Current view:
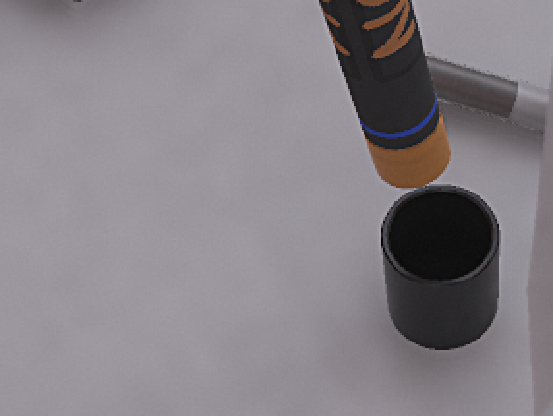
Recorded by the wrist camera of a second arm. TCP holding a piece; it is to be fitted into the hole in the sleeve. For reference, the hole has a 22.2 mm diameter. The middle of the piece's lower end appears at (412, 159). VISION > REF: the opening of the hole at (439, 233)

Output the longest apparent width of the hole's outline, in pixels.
102
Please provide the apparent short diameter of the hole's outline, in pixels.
88
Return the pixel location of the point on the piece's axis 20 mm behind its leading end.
(395, 99)
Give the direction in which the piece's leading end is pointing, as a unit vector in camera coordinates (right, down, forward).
[0.19, 0.60, 0.78]
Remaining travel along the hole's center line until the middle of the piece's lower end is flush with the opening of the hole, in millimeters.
27 mm
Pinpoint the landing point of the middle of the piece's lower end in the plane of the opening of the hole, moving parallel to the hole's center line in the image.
(417, 229)
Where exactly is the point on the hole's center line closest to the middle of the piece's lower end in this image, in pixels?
(437, 163)
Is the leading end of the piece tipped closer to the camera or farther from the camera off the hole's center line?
closer
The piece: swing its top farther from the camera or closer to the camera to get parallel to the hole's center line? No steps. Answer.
closer
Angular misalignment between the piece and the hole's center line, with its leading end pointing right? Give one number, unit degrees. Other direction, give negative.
7.7
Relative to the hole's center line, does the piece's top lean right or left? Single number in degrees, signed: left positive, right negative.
7.7
